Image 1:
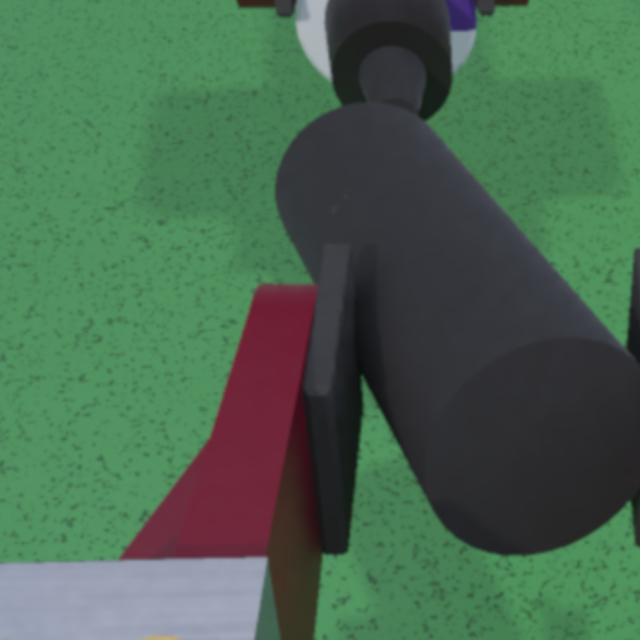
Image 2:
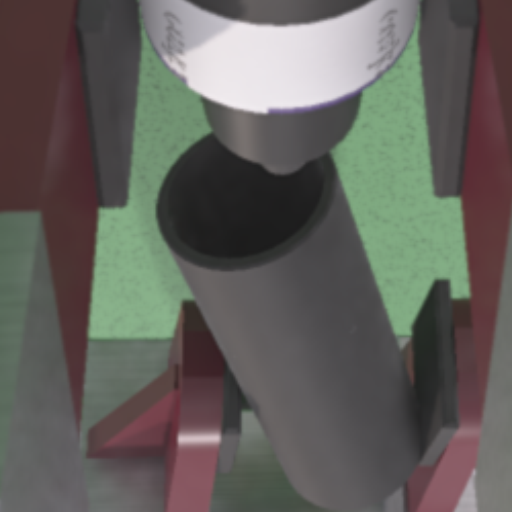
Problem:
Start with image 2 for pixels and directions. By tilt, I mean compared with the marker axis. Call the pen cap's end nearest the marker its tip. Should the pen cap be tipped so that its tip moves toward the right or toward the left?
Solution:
Its tip should move toward the right.
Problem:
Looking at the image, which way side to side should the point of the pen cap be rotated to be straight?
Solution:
Right
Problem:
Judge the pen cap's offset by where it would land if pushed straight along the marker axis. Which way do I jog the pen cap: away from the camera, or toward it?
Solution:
toward
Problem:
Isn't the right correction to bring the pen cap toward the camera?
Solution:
Yes
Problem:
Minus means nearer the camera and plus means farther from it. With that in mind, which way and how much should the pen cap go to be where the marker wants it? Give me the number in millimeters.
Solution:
-2.2 mm
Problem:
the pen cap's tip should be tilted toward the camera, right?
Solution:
yes
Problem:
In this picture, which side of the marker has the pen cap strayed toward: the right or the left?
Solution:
It has strayed toward the left.
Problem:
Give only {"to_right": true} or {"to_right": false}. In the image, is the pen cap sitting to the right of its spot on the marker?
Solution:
{"to_right": false}
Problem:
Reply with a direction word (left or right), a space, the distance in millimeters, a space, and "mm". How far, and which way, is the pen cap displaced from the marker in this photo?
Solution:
left 3.6 mm
